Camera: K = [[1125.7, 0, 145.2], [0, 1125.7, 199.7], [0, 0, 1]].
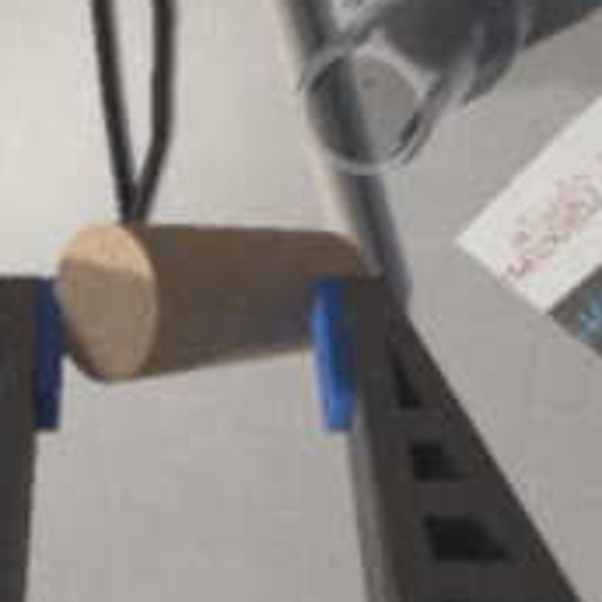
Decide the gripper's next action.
Tilt the held stopper's tail end 25° right and 19° toward the bottom of the picture, pivoting on its tip. Shift the held stopper 4.7 mm left and 10.8 mm toward the top of the picture. Then guide it straight in.
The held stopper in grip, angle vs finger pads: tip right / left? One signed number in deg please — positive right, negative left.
48
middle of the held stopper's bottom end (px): (324, 289)
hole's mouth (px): (361, 110)
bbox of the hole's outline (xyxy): [305, 55, 419, 163]
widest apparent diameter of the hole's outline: 116 px
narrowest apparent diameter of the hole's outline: 105 px
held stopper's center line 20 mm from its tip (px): (201, 296)
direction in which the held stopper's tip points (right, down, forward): [0.75, 0.01, 0.67]
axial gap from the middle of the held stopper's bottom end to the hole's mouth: 28.2 mm
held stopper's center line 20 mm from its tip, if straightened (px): (264, 383)
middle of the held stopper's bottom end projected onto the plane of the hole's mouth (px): (387, 189)
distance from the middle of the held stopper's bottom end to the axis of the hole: 11.8 mm
